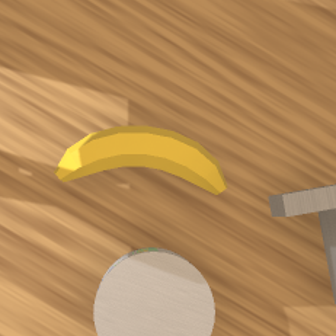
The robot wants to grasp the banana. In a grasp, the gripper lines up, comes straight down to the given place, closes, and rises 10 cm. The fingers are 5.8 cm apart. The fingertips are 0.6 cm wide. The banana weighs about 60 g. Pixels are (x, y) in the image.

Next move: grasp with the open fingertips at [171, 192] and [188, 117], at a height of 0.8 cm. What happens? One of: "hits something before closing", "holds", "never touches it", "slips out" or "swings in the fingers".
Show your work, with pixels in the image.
Way in: clear.
The fingers overlap it by 1.8 cm from their tips.
Width at the pads: 3.0 cm
Once gripped, the pads press on it about 10° from head-on.
Weight: about 60 g
Center of mass: [143, 154], 2.8 cm horizontally from the middle of where it's gripped
The pads can hold that.
Answer: holds
